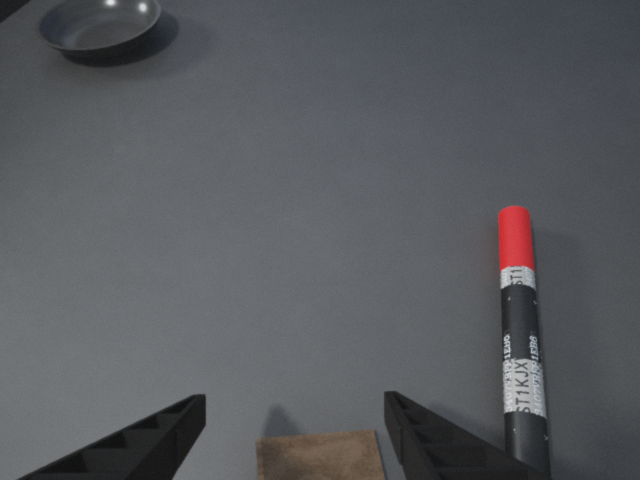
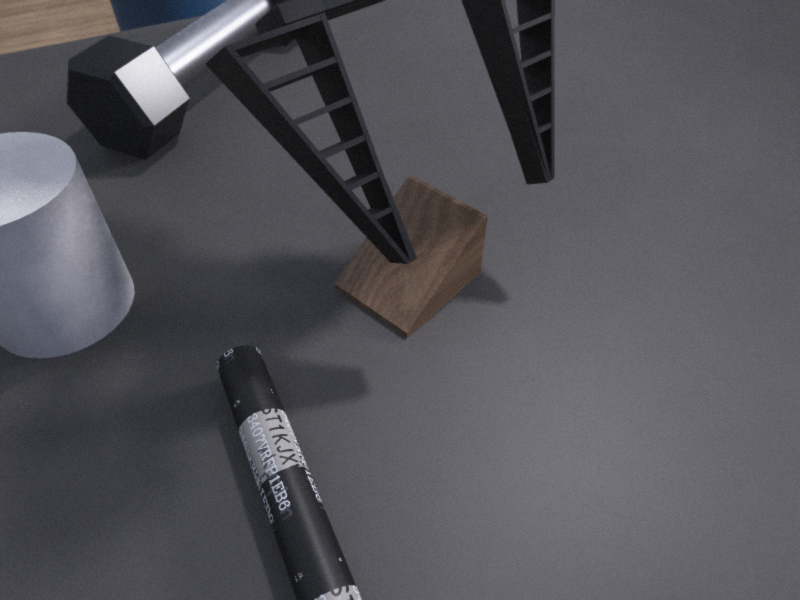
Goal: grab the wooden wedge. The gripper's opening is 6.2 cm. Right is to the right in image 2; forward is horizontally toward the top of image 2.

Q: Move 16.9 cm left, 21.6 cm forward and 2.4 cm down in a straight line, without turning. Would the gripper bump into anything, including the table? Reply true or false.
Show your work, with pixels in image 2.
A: Path of the gripper's tip: [476, 218] to [166, 15]
Height above the table: 4.3 cm to 1.9 cm
After 16.0 cm, a finger hits the dumbbell at [144, 52].
Answer: true
